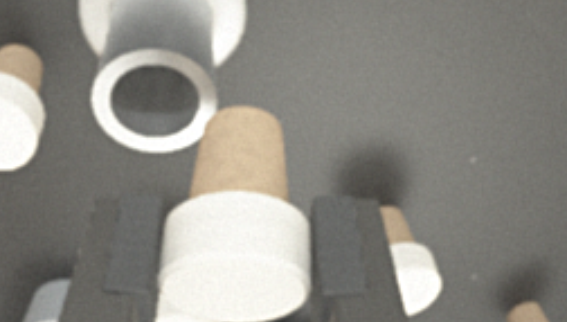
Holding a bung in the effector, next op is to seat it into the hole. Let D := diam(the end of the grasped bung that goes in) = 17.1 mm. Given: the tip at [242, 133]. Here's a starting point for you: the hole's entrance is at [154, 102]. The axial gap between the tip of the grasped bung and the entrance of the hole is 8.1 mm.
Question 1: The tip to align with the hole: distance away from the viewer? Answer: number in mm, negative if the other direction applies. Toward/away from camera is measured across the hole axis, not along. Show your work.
Tip at [242, 133], hole at [154, 102]
Gap along the axis ≈ 8.1 mm
Pushed straight in, it lands at [239, 108]
Its miss has a component of 6.3 px away from the viewer
Scale that way ≈ 4.14 px/mm
Offset = 6.3 / 4.14 = 1.5 mm
So: -1.5
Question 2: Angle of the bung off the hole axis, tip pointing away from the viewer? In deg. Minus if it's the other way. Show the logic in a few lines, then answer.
Tip at [242, 133]
30 mm back along its center line: [235, 271]
If it were straight, that would be at [252, 247]
The difference has a component of 27.4 px away from the viewer
At about 4.2 px/mm, that's 27.4 / 4.2 = 6.5 mm
Its rear end leans asin(6.5 / 30) = 13° that way, so its tip points toward the viewer
So: -13
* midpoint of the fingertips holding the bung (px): [236, 224]
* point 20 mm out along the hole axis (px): [148, 167]
